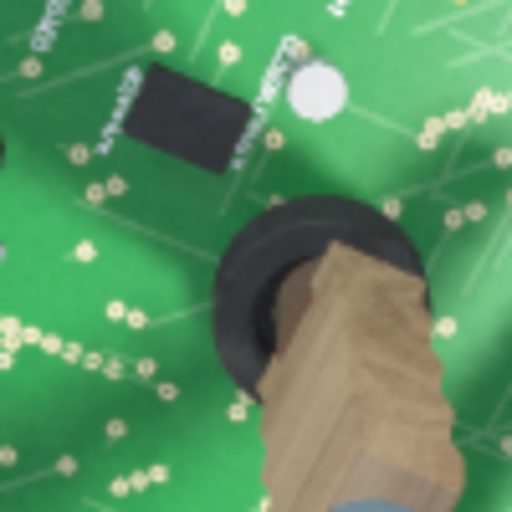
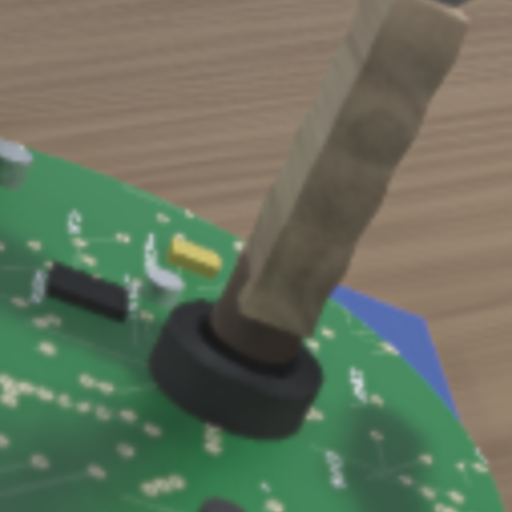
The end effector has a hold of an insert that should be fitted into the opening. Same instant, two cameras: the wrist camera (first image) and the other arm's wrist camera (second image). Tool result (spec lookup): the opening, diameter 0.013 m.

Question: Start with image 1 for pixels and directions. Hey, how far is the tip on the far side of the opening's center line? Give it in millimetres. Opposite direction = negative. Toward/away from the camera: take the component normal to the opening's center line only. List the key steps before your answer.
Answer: Image 1: tip at x=336, y=309, opening at x=323, y=324
Image 2: tip at x=252, y=337, opening at x=249, y=344
Let g be the gap along the axis, d the offset away from image 1's camera, and s the offset to the right in image 1
s ≈ 1.4 mm
In image 1 it looks -1.3 mm out along the axis: 0.39 g + 0.92 d - 0.01 s = -1.3
In image 2 it looks 1.0 mm out along the axis: 0.91 g - 0.28 d + 0.3 s = 1.0
Solving: g = 0.2 mm, d = -1.5 mm
Answer: -1.5
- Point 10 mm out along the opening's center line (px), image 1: x=327, y=367
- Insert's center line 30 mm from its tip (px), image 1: x=354, y=449
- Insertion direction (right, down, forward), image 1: [0.02, -0.46, 0.89]
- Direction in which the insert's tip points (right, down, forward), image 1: [0.02, -0.46, 0.89]
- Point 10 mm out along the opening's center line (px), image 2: x=282, y=276
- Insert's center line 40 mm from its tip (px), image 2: x=394, y=51
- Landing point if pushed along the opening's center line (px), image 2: x=251, y=338
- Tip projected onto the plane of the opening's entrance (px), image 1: x=336, y=309

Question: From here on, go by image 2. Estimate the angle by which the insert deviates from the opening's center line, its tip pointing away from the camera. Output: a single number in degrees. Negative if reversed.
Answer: 0
